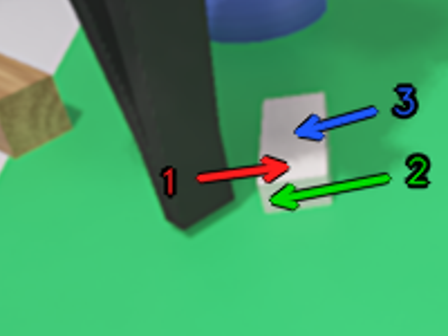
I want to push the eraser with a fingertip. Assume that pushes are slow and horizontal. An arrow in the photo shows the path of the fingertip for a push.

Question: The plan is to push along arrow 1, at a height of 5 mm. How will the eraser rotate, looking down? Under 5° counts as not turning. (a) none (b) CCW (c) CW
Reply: b

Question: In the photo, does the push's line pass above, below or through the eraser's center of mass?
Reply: Below it

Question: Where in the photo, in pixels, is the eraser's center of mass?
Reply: [296, 149]

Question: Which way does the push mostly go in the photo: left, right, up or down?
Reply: right

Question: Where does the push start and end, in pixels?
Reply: From [200, 178] to [283, 167]
